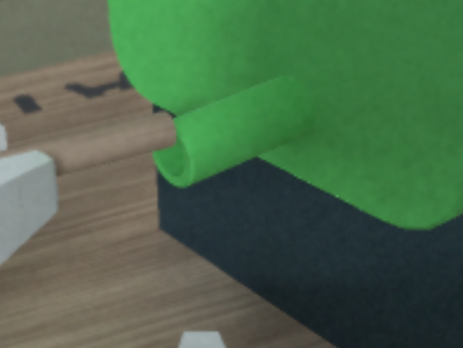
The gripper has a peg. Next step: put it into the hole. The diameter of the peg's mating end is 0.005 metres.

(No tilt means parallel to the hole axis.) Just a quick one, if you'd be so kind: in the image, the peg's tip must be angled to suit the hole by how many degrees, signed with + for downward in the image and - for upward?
-7°
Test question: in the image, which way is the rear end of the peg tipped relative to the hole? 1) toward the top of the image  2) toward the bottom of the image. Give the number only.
1
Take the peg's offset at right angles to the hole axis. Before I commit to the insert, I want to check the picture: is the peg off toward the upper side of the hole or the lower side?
It's off toward the upper side in the picture.
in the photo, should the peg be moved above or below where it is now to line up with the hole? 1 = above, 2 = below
2
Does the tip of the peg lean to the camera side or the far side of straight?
It leans to the camera side, by 6°.
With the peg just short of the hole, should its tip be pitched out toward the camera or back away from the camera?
Back away from the camera
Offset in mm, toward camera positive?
3 mm
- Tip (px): [167, 129]
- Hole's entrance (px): [170, 156]
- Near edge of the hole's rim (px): [181, 152]
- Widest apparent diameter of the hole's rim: 44 px
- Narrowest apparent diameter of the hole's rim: 23 px
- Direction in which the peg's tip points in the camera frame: [0.93, -0.24, 0.28]
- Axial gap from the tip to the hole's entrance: 1 mm
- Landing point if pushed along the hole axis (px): [170, 127]
